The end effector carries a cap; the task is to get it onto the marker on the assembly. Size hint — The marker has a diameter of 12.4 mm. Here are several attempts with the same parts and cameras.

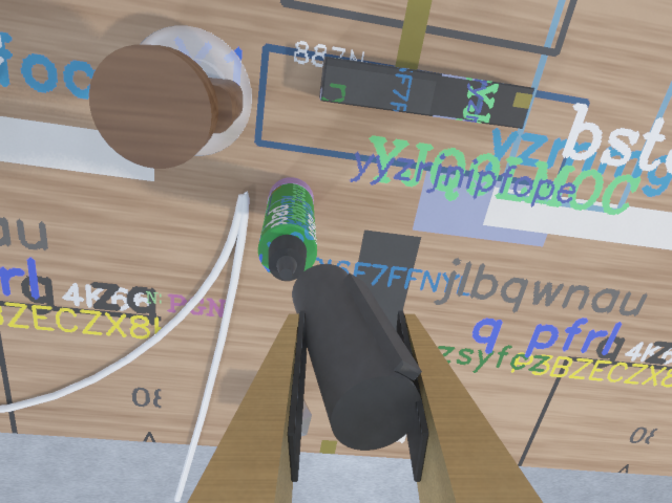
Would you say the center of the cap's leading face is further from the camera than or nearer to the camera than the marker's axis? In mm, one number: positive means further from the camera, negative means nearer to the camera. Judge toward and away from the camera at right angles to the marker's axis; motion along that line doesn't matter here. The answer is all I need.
-1
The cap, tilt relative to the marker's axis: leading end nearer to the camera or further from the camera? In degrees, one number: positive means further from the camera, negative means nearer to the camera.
1
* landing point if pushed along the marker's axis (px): (320, 270)
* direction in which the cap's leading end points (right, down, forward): [-0.22, -0.41, 0.88]
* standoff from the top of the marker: 13 mm

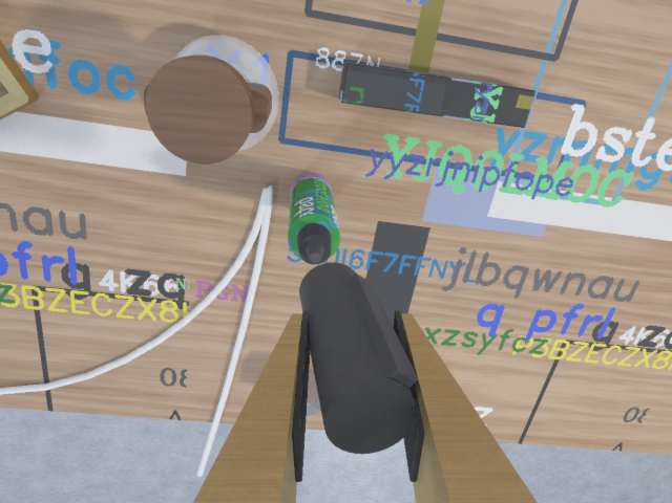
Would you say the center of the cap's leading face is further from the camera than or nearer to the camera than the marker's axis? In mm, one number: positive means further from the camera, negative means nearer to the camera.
-4
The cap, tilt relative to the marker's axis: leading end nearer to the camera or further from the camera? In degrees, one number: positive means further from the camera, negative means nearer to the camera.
-1
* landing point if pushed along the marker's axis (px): (324, 244)
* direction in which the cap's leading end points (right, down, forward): [-0.16, -0.44, 0.88]
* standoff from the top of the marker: 31 mm

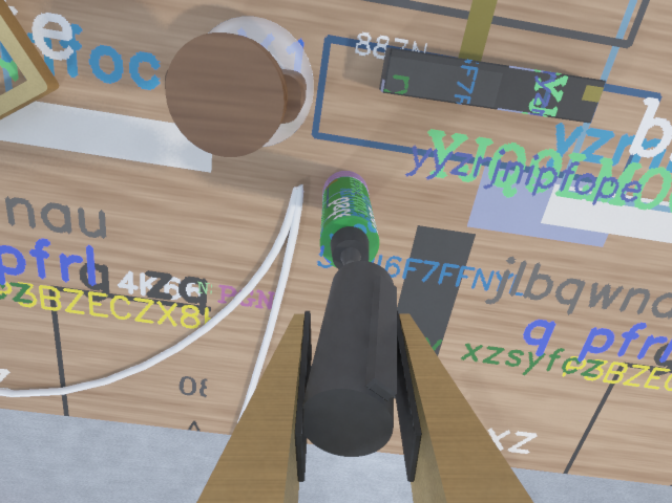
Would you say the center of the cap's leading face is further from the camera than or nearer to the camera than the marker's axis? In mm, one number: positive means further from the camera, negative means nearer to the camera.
1
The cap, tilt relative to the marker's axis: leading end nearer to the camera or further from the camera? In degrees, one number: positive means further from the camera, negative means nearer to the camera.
-2
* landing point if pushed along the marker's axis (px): (360, 268)
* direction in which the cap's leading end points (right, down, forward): [0.12, -0.47, 0.87]
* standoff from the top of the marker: 12 mm

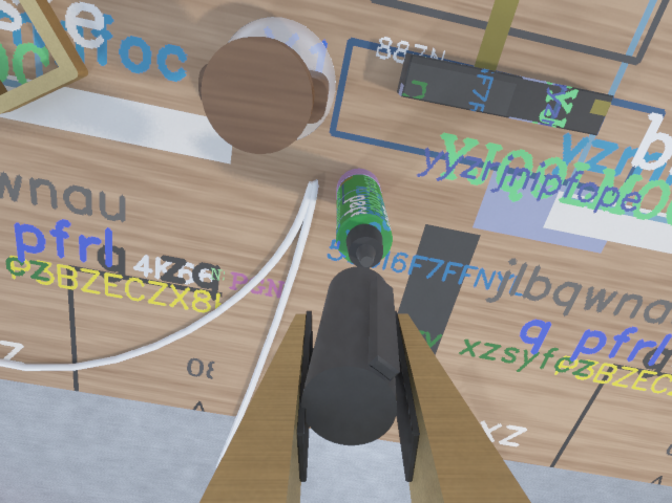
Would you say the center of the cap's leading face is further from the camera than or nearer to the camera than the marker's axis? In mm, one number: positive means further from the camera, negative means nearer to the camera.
0
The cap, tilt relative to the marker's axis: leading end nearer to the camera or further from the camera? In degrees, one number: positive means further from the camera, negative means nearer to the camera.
6
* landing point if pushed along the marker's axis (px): (356, 261)
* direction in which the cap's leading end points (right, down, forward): [0.09, -0.36, 0.93]
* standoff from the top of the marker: 20 mm

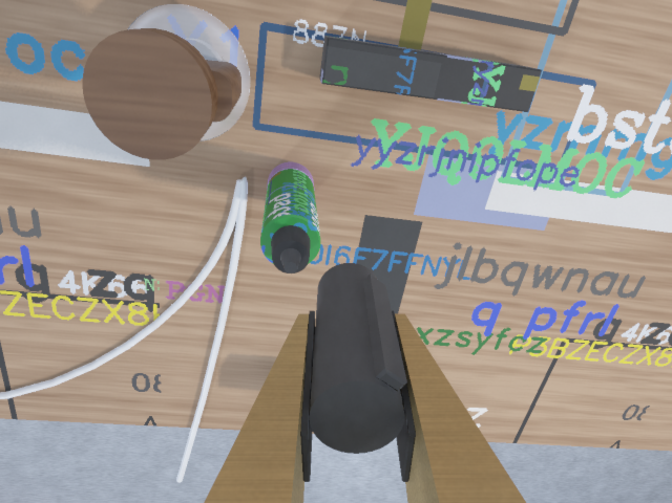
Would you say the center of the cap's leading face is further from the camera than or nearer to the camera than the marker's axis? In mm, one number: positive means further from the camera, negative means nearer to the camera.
2
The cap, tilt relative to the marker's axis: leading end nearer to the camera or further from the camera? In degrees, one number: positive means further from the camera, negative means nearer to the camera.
4
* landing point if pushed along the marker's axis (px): (344, 268)
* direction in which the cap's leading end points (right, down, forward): [0.00, -0.43, 0.90]
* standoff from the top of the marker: 12 mm

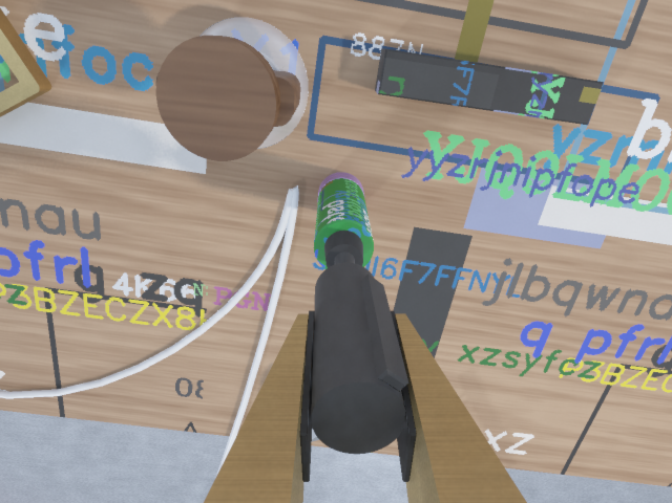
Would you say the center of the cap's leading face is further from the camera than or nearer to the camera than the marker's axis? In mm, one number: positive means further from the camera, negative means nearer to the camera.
1
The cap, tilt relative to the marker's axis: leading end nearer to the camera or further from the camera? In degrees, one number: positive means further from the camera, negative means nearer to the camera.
0
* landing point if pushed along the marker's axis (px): (345, 272)
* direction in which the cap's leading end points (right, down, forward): [-0.02, -0.44, 0.90]
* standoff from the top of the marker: 10 mm

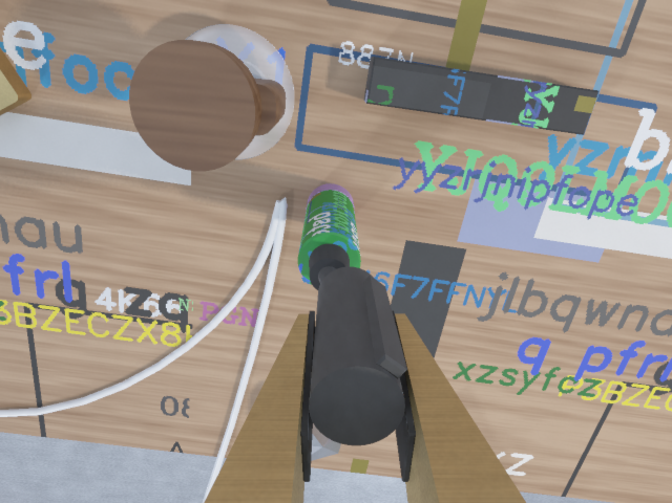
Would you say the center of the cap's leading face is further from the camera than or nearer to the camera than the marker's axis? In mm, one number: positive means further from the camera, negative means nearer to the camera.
2
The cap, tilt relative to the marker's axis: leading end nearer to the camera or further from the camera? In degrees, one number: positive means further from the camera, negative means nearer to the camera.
3
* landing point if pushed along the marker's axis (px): (348, 291)
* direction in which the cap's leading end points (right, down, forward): [0.00, -0.36, 0.93]
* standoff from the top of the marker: 2 mm

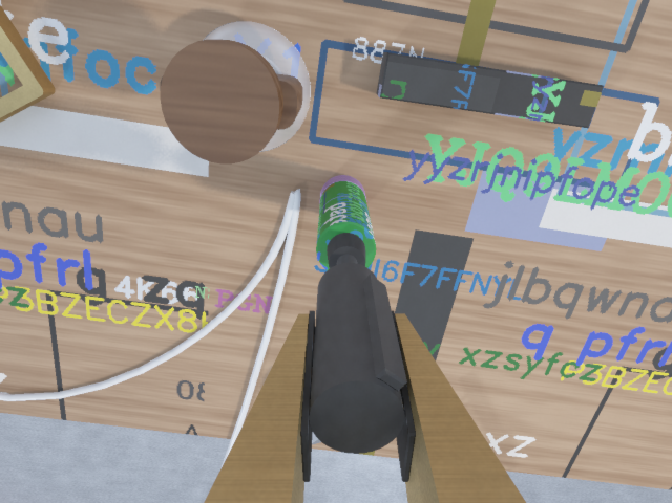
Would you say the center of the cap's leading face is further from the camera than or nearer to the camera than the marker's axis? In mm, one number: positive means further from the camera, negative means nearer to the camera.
0
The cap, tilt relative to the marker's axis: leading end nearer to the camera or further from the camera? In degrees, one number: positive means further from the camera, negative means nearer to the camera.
0
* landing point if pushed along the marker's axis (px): (347, 273)
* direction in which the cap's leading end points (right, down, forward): [0.00, -0.43, 0.90]
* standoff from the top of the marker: 10 mm
